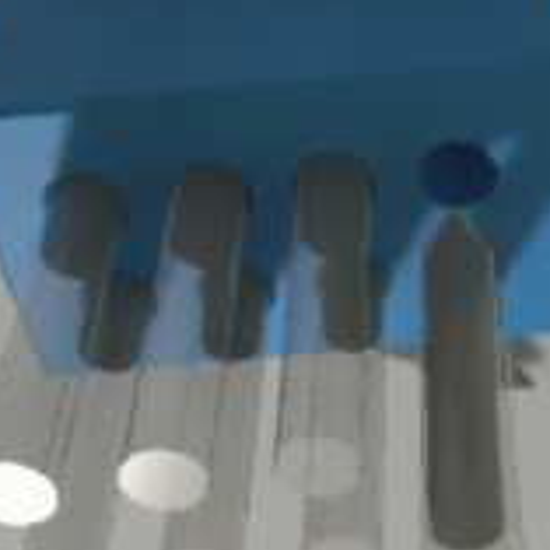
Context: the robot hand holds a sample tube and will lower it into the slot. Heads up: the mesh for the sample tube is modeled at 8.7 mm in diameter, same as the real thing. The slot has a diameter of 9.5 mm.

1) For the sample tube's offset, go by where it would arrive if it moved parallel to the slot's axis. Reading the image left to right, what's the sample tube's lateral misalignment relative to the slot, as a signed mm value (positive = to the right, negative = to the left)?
-1 mm
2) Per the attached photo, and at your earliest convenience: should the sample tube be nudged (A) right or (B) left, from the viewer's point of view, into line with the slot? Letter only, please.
A
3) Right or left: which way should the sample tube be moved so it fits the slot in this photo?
right
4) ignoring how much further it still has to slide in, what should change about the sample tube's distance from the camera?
make it closer
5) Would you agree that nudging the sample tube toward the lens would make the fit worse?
No
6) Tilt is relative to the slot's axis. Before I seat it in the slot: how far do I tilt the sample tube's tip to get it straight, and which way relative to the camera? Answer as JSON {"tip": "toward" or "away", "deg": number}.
{"tip": "away", "deg": 2}
